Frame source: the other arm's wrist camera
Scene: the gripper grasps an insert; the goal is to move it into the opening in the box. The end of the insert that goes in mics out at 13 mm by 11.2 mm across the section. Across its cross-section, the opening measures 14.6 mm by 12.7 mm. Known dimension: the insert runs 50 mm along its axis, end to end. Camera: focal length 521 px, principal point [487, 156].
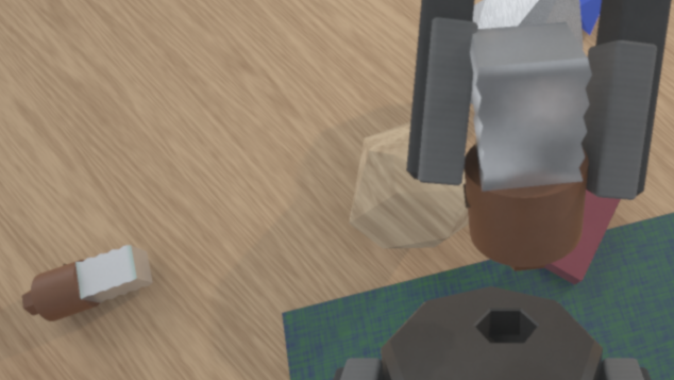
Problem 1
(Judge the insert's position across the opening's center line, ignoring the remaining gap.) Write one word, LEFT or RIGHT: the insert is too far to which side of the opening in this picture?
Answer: RIGHT
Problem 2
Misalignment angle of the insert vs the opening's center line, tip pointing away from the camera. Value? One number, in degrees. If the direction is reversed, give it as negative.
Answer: 19
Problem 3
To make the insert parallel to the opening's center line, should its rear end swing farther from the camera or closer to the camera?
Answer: farther
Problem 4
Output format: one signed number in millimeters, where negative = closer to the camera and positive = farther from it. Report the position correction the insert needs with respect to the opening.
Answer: 0.7
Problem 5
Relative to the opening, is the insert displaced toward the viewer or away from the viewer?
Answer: Toward the viewer
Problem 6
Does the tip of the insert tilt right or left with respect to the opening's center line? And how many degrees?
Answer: 1° right
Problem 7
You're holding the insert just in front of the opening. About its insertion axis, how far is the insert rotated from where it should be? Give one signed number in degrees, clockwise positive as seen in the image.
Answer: -6°
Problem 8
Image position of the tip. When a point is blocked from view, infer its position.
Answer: [525, 251]
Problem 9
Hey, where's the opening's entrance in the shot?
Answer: [506, 324]
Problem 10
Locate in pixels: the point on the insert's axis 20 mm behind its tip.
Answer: [525, 181]
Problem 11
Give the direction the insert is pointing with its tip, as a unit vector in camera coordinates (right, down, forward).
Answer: [0.04, 0.80, 0.59]
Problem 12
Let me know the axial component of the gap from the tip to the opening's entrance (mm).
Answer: 19.6
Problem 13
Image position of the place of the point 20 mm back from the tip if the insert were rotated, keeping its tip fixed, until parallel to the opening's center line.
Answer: [527, 165]
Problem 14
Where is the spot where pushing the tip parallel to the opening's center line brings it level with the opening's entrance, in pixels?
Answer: [523, 327]
